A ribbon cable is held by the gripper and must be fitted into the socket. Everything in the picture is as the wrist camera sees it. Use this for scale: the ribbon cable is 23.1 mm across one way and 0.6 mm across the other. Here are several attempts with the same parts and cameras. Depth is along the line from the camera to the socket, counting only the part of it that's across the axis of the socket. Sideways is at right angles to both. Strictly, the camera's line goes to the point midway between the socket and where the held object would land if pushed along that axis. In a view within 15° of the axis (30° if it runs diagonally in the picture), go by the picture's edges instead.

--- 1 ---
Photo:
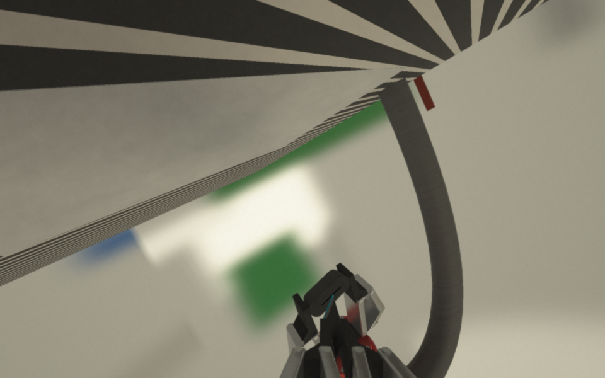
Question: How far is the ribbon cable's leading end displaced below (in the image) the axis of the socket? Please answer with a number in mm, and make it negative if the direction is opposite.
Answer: 5.5

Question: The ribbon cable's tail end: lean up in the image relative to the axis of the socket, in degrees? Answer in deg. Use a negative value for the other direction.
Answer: -8

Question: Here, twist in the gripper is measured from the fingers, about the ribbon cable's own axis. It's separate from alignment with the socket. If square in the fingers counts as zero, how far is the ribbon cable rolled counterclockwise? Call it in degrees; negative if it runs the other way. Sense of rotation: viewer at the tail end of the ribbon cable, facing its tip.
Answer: -22

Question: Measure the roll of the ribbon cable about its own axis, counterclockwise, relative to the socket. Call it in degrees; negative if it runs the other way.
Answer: 28

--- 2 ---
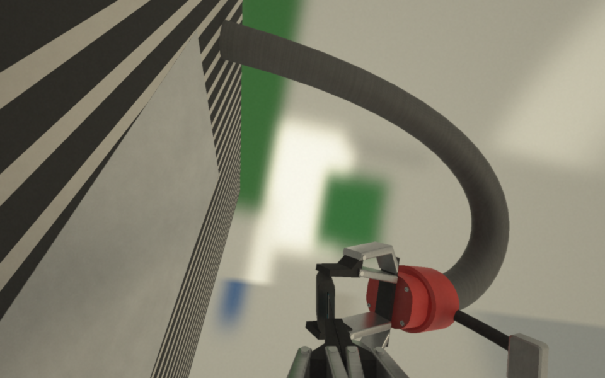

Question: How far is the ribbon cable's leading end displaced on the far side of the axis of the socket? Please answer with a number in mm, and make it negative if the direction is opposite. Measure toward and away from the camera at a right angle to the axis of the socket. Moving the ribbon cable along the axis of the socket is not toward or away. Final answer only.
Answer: 0.0

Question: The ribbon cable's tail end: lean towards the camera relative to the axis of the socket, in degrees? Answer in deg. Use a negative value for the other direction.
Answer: 0

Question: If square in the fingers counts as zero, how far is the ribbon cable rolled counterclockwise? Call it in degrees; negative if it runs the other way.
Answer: 0

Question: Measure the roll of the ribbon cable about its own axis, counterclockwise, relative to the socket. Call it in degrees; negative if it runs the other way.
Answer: 0

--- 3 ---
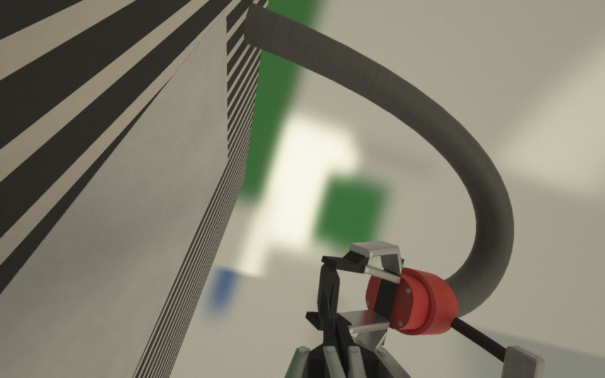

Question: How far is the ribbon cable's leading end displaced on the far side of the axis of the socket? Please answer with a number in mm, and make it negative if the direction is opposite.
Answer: 6.3

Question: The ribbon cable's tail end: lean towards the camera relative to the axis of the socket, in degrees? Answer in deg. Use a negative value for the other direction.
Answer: 1

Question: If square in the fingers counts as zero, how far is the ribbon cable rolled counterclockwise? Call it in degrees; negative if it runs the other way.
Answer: 6

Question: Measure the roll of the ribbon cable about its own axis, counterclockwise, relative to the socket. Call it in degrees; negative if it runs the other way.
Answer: 12

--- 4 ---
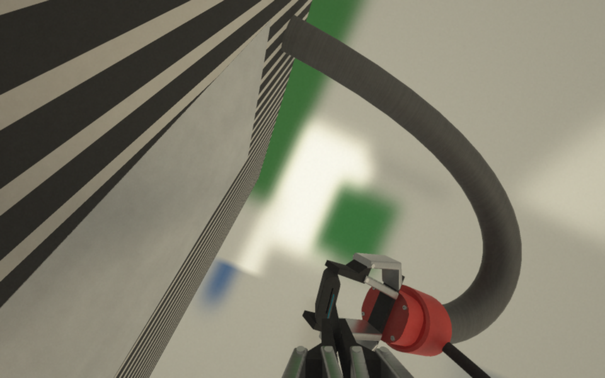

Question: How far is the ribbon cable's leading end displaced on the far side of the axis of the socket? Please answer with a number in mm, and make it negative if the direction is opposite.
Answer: 0.2

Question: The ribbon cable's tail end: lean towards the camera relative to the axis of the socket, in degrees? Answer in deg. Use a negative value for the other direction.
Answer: 0

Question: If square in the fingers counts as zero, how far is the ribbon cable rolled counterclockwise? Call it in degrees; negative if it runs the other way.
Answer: -14

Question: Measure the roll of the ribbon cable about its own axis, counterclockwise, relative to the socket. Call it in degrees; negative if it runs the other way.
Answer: 0

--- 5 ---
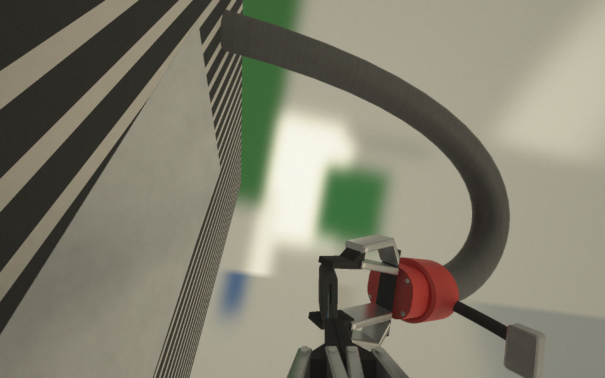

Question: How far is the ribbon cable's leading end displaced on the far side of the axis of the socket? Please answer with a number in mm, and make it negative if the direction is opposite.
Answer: 3.8

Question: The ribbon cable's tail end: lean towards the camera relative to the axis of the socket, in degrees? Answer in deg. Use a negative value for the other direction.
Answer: 0

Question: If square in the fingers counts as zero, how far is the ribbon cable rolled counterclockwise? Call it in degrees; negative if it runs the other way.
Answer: 0

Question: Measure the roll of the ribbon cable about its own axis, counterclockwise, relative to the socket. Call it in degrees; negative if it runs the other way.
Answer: 0

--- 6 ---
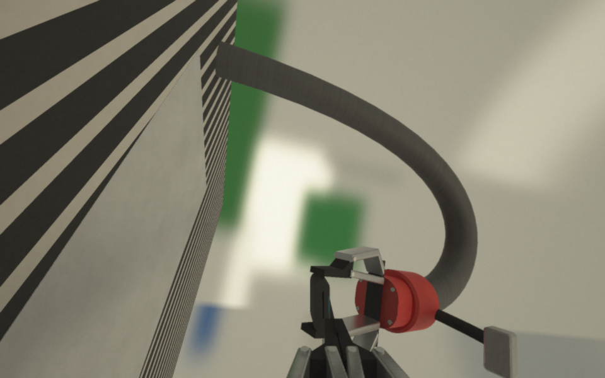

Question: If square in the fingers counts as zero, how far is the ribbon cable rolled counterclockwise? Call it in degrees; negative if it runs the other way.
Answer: 0

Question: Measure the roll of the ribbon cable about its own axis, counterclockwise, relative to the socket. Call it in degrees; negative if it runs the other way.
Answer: 0

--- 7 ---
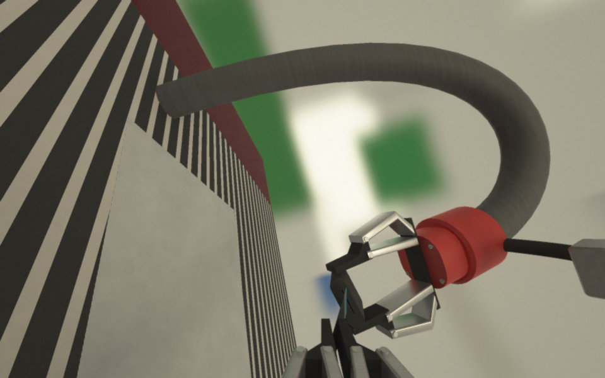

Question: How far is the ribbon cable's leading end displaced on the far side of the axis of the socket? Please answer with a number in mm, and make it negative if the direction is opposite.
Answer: -3.2

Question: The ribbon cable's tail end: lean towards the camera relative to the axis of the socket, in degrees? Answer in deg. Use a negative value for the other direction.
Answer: -6

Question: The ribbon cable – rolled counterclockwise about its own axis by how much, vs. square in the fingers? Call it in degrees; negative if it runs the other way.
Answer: 2

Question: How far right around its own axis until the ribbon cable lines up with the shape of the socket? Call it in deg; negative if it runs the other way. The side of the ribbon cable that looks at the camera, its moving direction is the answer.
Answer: -28

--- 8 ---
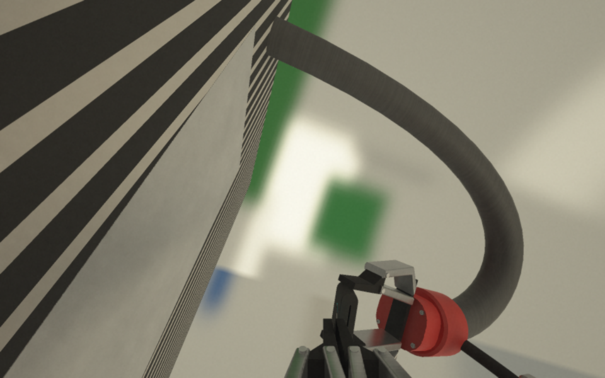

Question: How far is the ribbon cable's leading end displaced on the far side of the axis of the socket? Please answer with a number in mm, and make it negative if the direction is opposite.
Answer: -5.4

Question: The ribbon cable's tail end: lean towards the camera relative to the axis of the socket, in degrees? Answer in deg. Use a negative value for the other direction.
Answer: 16

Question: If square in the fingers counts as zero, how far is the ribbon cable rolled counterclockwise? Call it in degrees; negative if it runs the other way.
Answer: -3

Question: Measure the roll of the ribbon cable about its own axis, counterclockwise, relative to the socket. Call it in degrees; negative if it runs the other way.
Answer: 7
